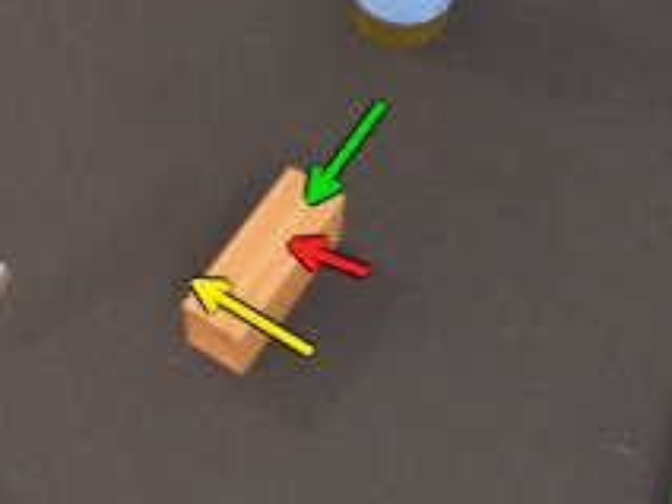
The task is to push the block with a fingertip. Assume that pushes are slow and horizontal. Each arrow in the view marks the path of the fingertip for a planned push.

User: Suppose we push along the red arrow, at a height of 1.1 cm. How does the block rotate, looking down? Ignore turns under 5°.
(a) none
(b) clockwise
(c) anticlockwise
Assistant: c
